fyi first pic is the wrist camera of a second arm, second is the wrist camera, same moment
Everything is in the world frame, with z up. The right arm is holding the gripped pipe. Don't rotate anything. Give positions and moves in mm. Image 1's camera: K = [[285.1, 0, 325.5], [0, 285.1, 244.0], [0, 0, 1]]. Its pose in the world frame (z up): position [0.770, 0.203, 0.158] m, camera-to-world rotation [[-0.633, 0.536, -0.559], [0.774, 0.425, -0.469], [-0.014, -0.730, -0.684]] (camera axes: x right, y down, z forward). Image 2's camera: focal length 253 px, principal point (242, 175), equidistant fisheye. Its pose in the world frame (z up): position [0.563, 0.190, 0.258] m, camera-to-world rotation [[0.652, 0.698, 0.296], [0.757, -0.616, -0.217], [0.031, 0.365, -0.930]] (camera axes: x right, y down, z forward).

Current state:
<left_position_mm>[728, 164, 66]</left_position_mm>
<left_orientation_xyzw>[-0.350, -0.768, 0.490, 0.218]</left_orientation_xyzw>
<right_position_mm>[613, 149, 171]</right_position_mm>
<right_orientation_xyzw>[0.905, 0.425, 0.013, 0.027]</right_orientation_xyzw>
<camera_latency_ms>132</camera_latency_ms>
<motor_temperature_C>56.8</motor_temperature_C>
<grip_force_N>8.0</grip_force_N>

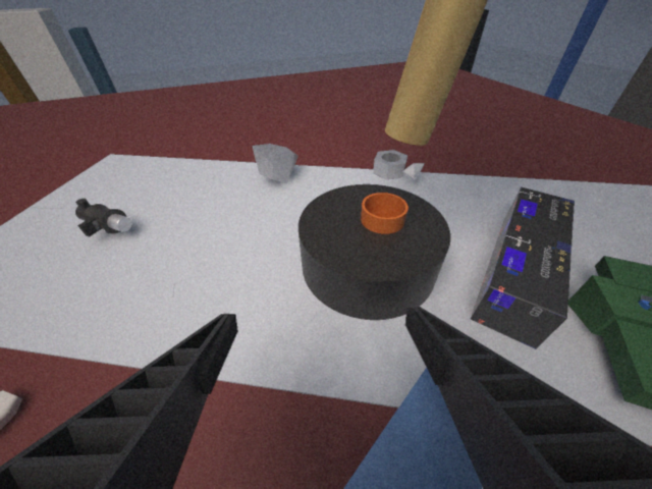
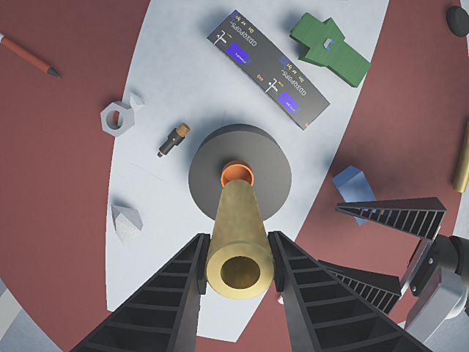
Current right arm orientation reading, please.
[0.905, 0.425, 0.013, 0.027]
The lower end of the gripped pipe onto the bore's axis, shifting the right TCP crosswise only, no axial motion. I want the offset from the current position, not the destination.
[5, -4, 0]
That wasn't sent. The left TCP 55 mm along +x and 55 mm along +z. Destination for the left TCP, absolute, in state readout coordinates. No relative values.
[783, 164, 121]
